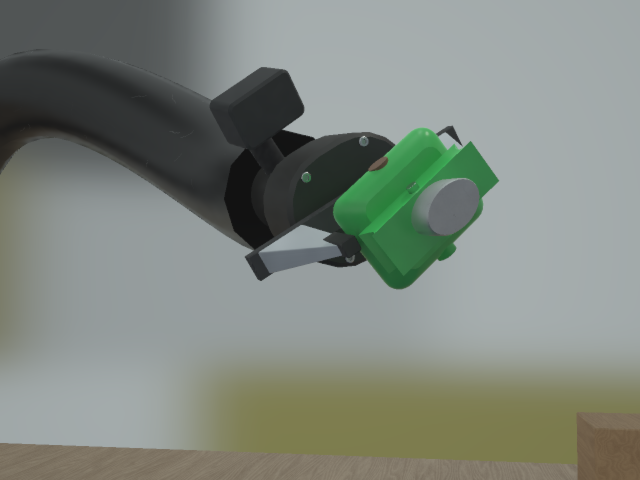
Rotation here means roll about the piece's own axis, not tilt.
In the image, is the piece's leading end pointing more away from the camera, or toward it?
toward

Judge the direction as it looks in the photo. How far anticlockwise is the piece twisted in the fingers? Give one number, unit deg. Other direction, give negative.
10

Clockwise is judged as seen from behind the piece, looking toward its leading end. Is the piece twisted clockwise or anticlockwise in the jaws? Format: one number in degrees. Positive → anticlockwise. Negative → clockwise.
-10
